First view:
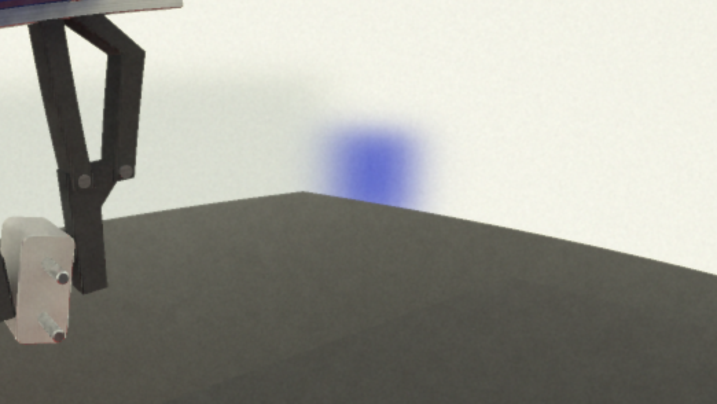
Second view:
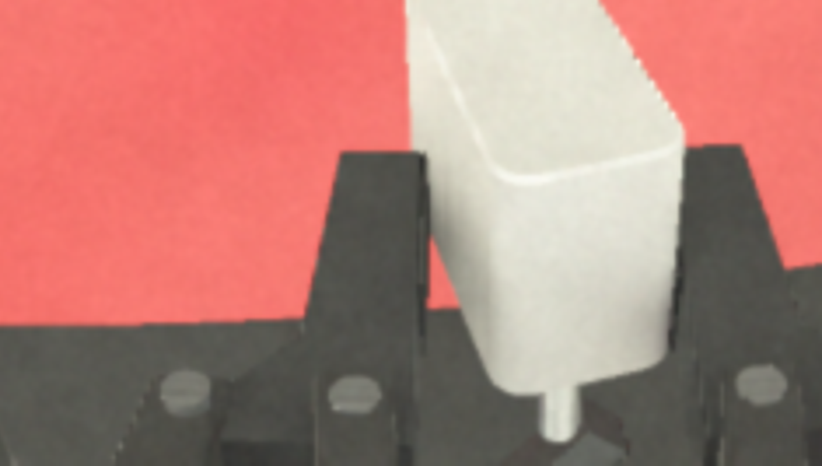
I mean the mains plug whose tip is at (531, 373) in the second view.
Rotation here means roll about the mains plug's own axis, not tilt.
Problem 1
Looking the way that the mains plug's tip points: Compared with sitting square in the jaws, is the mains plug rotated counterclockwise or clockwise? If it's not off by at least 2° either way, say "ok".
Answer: Counterclockwise

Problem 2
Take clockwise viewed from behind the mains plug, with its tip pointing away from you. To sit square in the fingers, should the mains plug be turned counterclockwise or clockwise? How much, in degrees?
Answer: 15.8° clockwise
